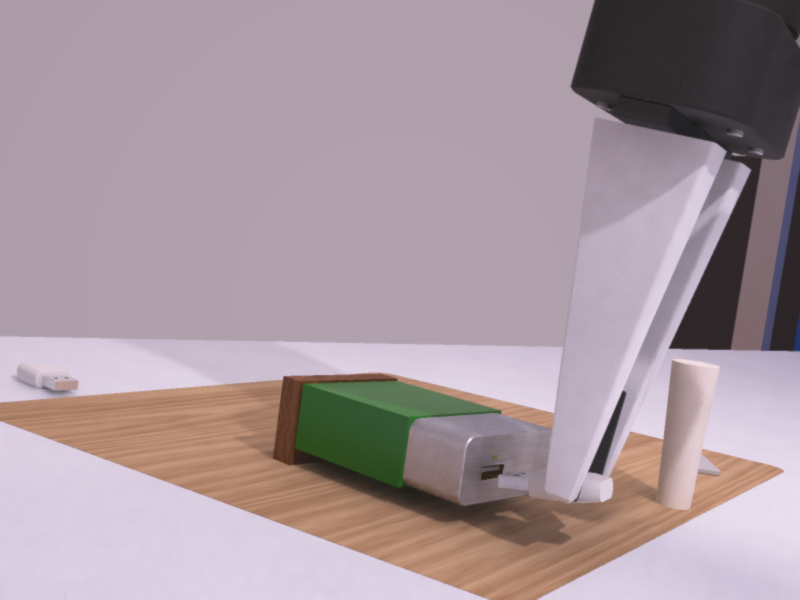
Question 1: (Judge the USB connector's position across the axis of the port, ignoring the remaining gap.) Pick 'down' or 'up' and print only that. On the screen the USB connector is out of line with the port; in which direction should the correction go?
up
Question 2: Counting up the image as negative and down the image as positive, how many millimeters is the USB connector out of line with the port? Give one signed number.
+1.0 mm
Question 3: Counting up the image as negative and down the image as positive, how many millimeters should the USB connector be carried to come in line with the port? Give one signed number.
-1.0 mm
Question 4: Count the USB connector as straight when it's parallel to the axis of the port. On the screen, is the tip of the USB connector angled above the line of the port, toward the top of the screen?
No
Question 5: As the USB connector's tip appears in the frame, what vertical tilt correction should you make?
Tip tilted up
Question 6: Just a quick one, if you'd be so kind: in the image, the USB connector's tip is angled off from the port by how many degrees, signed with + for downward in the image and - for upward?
+12°
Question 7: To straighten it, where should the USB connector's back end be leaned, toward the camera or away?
It should be leaned toward the camera.
